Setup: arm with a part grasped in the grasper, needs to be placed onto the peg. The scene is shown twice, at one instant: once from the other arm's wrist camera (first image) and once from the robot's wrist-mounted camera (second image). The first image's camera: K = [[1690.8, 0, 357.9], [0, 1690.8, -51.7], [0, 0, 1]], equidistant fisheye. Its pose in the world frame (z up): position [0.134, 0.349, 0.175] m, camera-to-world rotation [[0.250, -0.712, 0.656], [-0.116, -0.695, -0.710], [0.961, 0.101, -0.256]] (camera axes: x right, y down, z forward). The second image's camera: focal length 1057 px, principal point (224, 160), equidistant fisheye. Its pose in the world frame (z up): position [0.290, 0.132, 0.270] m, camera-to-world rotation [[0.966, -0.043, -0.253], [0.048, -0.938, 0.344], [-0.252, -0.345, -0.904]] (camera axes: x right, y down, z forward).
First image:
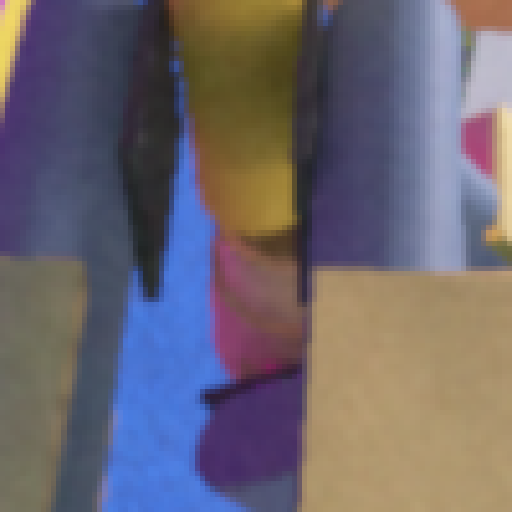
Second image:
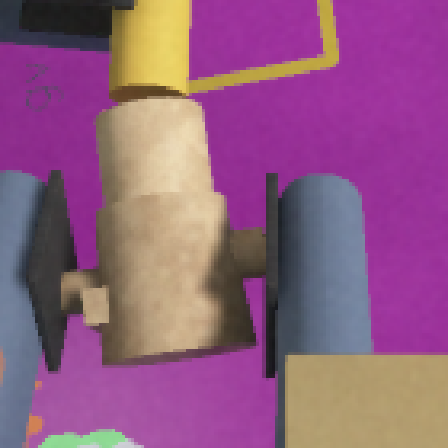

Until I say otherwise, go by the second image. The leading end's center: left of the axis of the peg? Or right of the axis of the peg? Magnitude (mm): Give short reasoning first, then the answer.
Leading end at (148, 114), peg at (147, 96)
Gap along the axis ≈ 4.0 mm
Pushed straight on, it lands at (149, 90)
Its miss has a component of 1.3 px right
Scale that way ≈ 6.11 px/mm
Offset = 1.3 / 6.11 = 0.2 mm
Final answer: 0.2 mm right

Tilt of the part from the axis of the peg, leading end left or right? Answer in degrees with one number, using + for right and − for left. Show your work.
Leading end at (148, 114)
30 mm back along its center line: (172, 298)
If it were straight, that would be at (141, 300)
The difference has a component of 30.9 px right
At about 6.45 px/mm, that's 30.9 / 6.45 = 4.8 mm
Its rear end leans asin(4.8 / 30) = 9° that way, so its leading end points left
Final answer: -9

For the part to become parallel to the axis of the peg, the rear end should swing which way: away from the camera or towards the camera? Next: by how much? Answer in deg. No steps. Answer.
1° away

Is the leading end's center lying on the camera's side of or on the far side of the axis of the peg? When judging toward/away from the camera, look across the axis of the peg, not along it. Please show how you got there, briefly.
The second image: leading end at (148, 114), peg at (147, 96)
The first image: leading end at (287, 201), peg at (255, 184)
Let g be the gap along the axis, d the offset away from the second image's camera, and s the offset to the right in the second image
s ≈ 0.2 mm
In the second image it looks 2.8 mm out along the axis: 0.95 g + 0.3 d = 2.8
In the first image it looks 3.4 mm across the axis (right is positive): -1.0 d + 0.03 s = 3.4
Solving: g = 4.0 mm, d = -3.4 mm
Final answer: camera's side
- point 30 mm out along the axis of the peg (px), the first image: (269, 321)
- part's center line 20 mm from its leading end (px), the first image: (295, 269)
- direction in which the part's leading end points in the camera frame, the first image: [-0.01, -0.55, -0.83]
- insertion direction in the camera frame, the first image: [-0.01, -0.68, -0.73]
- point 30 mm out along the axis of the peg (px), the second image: (140, 277)
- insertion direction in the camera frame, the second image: [0.02, -0.97, 0.24]
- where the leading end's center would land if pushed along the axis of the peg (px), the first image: (286, 180)
